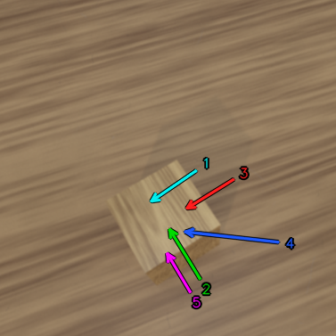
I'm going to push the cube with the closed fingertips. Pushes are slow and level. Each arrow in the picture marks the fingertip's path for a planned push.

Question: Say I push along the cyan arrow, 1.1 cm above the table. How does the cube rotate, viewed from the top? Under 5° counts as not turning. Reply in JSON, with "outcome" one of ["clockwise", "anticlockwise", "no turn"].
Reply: {"outcome": "anticlockwise"}
